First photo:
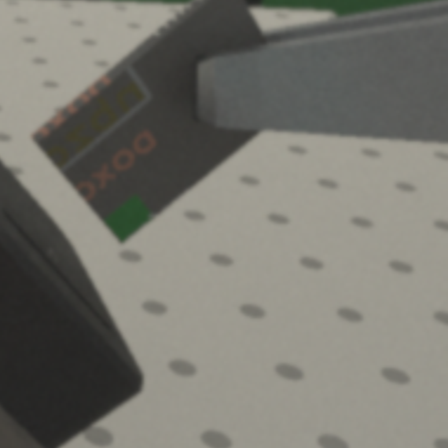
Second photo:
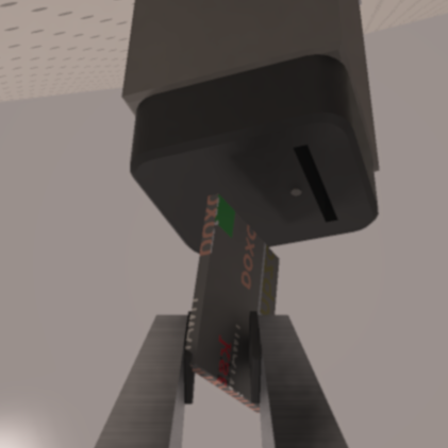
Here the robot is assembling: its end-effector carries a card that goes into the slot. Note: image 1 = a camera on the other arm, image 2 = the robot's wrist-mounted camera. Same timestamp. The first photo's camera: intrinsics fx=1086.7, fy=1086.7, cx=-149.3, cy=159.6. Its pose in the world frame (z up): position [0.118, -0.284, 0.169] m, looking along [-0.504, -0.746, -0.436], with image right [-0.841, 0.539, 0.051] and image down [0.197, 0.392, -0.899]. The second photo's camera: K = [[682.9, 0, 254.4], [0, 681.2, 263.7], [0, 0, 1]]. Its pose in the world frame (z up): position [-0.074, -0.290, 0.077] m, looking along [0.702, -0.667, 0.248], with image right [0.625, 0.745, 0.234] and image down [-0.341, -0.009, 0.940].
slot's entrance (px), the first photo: [59, 273]
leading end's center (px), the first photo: [77, 192]
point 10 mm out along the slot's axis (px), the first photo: [124, 226]
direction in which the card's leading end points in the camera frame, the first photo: [-0.75, 0.64, 0.13]
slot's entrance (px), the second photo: [317, 186]
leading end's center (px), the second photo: [246, 228]
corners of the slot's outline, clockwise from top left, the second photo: [292, 147], [307, 144], [338, 220], [325, 222]
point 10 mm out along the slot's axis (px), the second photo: [319, 230]
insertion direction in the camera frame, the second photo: [0.00, -0.86, 0.51]
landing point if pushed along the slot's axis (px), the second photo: [246, 198]
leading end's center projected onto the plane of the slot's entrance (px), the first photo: [35, 223]
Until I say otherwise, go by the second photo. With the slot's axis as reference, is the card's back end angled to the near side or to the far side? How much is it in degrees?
1° to the far side
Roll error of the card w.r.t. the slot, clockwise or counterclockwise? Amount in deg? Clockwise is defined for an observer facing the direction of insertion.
10° counterclockwise
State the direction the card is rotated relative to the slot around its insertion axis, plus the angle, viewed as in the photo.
counterclockwise, 10°
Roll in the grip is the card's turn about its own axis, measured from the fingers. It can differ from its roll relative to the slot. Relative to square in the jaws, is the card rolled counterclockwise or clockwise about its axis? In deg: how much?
31° counterclockwise
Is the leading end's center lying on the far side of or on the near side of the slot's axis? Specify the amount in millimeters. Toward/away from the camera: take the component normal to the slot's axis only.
3.0 mm to the far side
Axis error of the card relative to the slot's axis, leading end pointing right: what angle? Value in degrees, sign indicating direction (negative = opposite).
5
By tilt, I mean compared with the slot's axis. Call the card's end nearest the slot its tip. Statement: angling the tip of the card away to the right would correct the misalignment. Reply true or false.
false
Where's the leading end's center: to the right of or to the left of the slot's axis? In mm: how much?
13.6 mm left
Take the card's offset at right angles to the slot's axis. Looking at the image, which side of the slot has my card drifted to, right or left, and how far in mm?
Left, 13.6 mm
